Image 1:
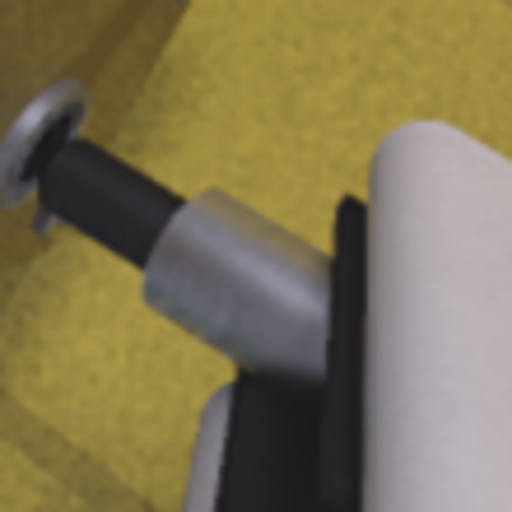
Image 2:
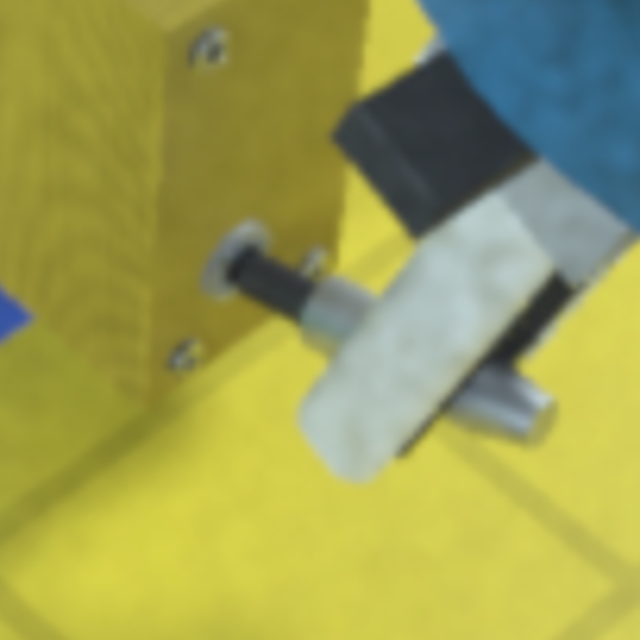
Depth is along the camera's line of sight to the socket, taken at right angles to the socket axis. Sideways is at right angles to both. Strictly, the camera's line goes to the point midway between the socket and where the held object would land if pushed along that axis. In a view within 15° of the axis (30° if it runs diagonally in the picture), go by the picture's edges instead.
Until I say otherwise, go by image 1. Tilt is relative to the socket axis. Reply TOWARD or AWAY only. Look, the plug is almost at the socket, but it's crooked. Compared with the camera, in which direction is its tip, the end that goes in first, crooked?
AWAY
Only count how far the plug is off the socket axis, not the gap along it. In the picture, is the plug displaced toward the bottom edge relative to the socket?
Yes
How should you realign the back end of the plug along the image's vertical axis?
Tilt it down
